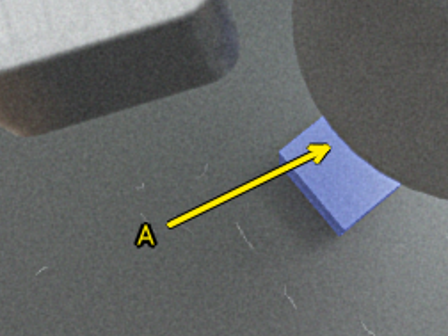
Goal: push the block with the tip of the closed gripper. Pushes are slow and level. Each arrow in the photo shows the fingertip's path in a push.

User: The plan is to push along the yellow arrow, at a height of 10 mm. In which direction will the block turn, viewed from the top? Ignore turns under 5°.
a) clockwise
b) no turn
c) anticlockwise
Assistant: a
